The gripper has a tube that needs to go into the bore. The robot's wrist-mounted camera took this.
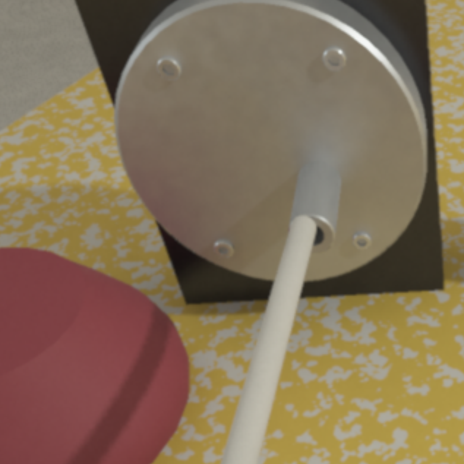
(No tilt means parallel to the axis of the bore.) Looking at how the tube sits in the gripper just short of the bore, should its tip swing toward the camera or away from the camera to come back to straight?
Its tip should swing 2° toward the camera.
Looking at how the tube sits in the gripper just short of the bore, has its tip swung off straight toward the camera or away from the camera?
Its tip has swung 2° away from the camera.
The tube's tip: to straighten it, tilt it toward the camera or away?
Toward, by 2°.
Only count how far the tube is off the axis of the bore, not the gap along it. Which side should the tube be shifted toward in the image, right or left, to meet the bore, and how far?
Right, 2.1 mm
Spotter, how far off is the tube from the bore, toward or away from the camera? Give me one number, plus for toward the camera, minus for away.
+2.3 mm
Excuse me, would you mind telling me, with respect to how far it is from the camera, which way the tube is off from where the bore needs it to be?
Too near the camera
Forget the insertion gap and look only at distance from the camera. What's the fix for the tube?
Move it away from the camera.
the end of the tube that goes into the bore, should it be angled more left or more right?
left
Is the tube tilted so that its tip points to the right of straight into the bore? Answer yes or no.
yes
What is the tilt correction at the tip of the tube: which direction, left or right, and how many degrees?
Left, 3°
